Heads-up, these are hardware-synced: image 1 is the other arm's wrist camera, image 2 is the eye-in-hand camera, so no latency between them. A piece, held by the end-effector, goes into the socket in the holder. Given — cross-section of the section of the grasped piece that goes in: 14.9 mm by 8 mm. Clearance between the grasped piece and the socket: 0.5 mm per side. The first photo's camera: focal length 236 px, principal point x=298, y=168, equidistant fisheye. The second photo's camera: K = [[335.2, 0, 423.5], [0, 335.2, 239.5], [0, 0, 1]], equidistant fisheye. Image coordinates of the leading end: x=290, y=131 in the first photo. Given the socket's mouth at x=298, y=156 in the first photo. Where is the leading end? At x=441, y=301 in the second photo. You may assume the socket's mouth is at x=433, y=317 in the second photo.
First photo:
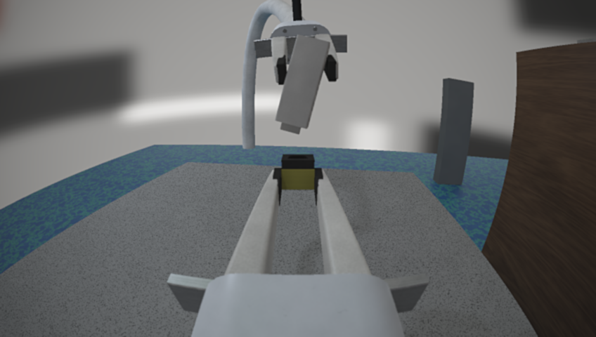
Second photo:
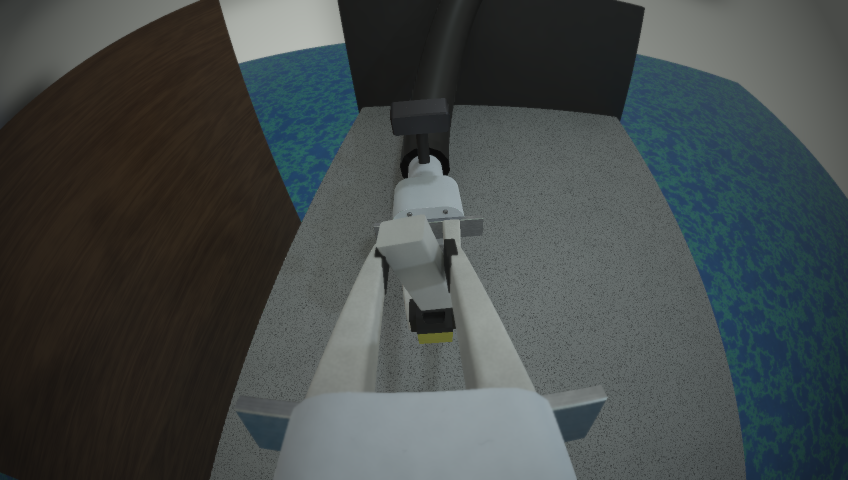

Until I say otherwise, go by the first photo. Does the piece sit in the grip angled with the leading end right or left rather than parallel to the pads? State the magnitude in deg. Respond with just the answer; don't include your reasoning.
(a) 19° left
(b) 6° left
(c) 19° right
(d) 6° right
a
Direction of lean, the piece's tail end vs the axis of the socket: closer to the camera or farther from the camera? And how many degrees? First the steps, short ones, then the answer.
If it were straight, the piece would be seen about 81° from end-on
It's seen about 81° from end-on
Its tail end leans 81 - 81 = 0°
=> 0°
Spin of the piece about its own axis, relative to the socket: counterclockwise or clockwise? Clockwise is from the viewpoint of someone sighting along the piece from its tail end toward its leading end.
clockwise
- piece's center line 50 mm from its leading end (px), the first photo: x=307, y=67
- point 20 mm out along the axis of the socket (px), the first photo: x=298, y=131
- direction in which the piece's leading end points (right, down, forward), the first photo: [-0.25, 0.92, 0.29]
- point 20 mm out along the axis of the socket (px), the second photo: x=432, y=302
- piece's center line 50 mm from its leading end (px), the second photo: x=415, y=256
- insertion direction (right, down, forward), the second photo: [0.07, 0.67, 0.74]
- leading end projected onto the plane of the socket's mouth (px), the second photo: x=442, y=316
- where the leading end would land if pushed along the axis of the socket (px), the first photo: x=290, y=156
